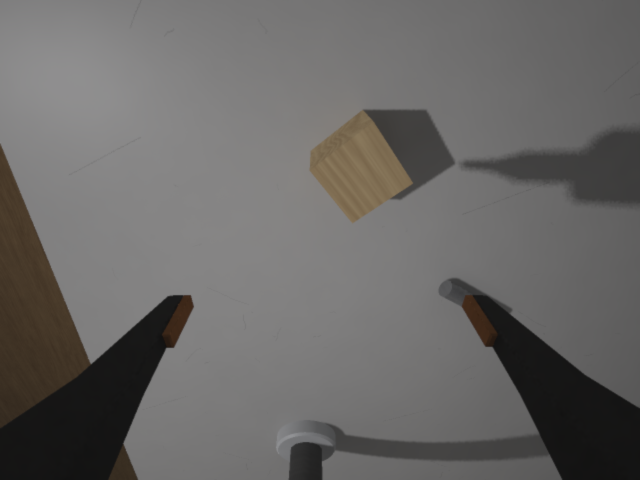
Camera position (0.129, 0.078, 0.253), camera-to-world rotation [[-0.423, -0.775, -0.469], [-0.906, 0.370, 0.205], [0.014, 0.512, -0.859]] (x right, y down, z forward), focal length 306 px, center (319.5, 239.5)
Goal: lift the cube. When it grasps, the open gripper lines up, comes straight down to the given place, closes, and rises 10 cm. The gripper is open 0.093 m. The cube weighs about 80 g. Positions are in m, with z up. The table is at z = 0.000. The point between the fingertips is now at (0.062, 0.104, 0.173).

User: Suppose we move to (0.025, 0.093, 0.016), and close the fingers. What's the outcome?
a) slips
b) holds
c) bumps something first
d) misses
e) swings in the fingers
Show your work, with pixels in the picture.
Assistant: Open fingertips: (296, 198) and (407, 198)
Their height above the table: 0.016 m
Way in: clear.
The fingers overlap it by 0.035 m from their tips.
They meet a corner or a slope.
That's too steep for friction to hold.
Answer: a
